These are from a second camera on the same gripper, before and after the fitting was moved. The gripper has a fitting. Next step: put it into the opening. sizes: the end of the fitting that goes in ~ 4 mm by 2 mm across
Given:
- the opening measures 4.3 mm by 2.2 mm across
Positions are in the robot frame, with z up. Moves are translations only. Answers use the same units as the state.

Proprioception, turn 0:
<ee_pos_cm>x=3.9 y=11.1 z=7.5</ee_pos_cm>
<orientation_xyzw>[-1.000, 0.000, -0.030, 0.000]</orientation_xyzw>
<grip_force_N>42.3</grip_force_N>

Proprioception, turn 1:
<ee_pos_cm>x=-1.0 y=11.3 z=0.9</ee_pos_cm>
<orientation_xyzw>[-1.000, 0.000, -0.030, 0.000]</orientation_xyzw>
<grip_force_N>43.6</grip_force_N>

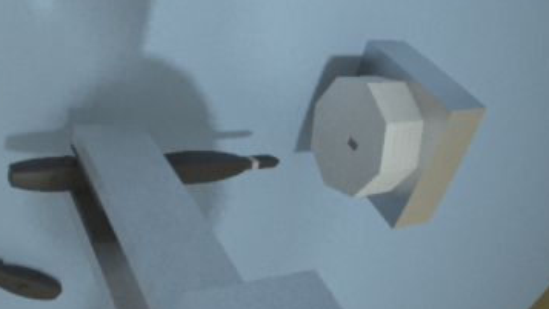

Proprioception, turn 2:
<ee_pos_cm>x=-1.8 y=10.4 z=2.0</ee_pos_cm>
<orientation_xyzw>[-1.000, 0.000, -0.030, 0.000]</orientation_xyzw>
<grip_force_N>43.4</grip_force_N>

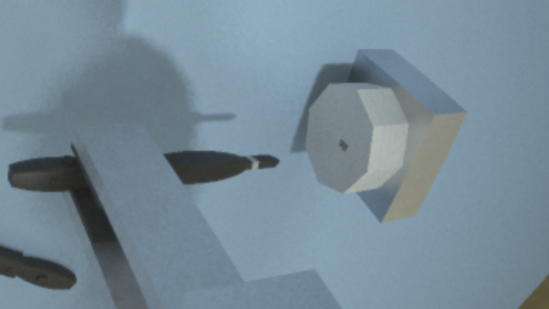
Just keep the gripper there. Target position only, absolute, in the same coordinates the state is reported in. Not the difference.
x=-1.8 y=10.4 z=2.0

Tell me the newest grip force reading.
43.4 N
